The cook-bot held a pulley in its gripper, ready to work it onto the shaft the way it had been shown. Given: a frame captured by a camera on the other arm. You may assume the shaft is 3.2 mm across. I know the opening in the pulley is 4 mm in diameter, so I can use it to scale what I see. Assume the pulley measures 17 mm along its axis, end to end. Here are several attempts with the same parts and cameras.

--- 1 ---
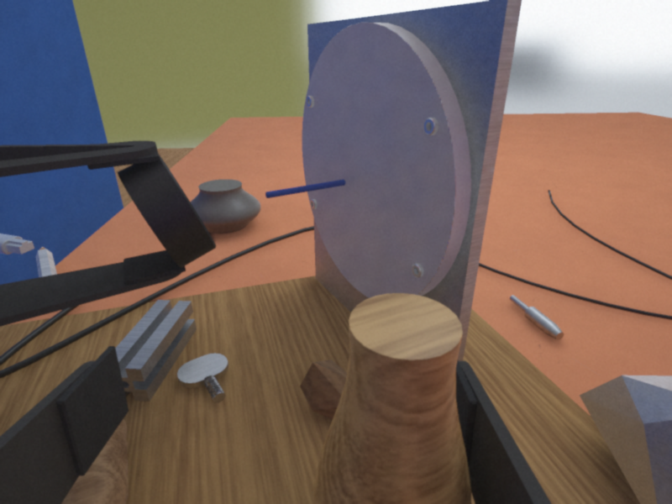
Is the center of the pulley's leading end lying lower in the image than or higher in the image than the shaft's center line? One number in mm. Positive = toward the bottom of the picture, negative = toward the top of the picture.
-3
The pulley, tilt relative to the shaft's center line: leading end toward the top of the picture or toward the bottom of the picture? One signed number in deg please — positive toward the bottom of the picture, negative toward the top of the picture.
-19
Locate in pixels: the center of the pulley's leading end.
(188, 201)
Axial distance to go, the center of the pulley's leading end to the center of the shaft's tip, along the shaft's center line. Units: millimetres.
36 mm

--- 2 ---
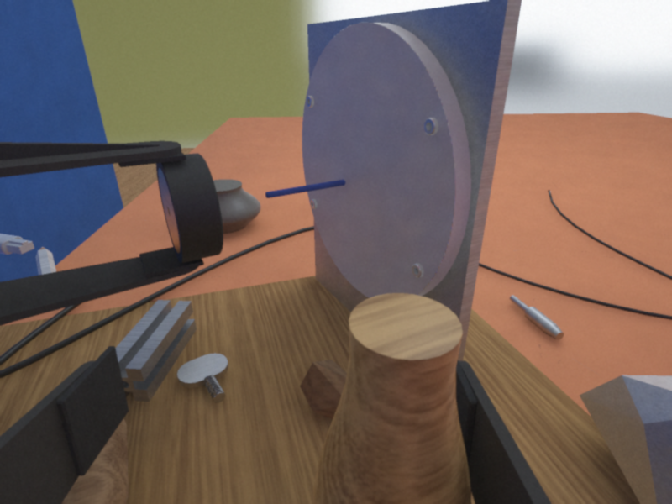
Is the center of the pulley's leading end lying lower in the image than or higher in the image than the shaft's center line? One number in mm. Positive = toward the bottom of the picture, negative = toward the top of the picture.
0
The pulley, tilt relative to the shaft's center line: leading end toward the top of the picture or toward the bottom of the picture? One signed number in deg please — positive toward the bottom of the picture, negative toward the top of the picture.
0
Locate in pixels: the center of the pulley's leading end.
(208, 204)
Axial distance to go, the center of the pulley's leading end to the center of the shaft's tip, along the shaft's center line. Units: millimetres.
27 mm
